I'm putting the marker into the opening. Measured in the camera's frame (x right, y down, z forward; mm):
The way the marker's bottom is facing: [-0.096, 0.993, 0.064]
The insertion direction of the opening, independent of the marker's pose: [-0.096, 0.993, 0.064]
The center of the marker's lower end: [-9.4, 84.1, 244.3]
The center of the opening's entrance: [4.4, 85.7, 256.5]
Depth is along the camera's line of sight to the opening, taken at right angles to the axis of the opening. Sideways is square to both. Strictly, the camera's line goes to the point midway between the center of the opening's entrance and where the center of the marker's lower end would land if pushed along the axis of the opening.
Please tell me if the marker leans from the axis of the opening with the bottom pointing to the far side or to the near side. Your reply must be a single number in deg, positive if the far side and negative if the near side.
0.0
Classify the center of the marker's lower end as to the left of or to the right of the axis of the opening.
left
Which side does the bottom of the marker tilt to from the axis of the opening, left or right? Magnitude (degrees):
0.0°
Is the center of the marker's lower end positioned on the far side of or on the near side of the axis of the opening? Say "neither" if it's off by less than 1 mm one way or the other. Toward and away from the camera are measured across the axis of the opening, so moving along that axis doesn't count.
near side
